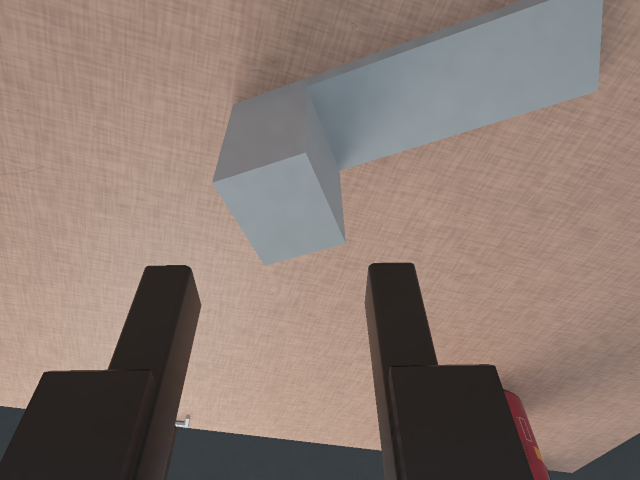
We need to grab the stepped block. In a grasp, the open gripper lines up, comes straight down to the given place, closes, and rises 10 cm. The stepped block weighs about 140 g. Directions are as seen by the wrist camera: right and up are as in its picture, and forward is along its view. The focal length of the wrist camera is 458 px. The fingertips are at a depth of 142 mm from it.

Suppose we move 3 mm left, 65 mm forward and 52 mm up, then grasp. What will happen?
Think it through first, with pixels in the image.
Open fingertips: [230, 156] and [345, 155]
Their height above the table: 20 mm
Way in: clear.
The fingers overlap it by 42 mm from their tips.
Width at the pads: 46 mm
Once gripped, the pads press on it about 5° from head-on.
Weight: about 140 g
Center of mass: [339, 142], 25 mm horizontally from the middle of where it's gripped
The pads can hold that.
Answer: It's held firmly, and lifts cleanly.
